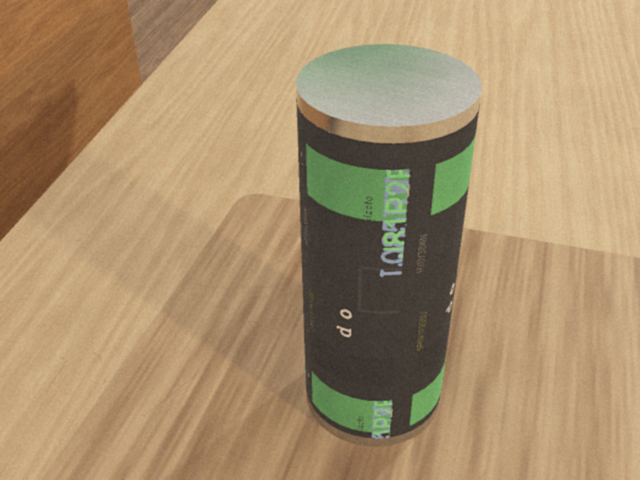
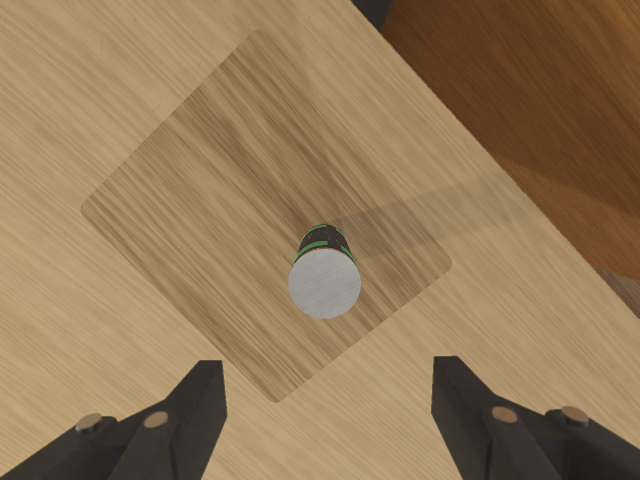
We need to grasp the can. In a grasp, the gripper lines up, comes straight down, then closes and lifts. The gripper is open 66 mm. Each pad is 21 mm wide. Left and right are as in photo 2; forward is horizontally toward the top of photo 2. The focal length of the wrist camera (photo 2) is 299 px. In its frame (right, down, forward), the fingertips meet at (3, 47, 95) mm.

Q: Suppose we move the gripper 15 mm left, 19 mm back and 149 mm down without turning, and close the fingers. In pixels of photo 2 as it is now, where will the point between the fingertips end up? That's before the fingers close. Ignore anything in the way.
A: (306, 285)

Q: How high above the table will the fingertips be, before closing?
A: 108 mm

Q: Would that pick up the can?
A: No.
